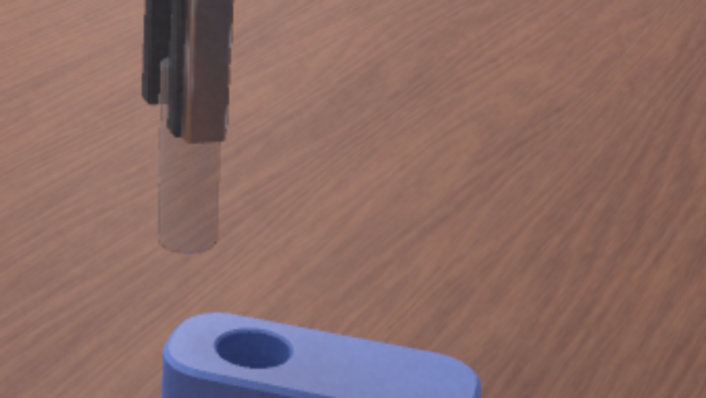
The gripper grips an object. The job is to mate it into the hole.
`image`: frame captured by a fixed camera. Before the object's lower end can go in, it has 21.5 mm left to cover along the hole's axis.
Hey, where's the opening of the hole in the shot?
(253, 347)
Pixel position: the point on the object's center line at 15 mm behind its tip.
(188, 179)
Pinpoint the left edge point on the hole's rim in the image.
(216, 345)
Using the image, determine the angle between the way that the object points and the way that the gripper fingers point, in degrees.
3
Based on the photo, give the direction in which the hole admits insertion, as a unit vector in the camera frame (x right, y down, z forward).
[-0.03, 0.96, 0.26]
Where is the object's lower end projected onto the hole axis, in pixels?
(258, 259)
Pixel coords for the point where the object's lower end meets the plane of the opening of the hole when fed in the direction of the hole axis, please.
(183, 329)
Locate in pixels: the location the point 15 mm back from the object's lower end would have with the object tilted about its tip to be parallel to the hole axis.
(190, 180)
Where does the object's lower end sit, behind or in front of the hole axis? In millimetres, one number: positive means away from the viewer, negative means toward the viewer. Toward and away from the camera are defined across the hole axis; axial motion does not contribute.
+6
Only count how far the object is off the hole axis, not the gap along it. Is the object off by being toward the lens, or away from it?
Away from the lens, 6 mm.
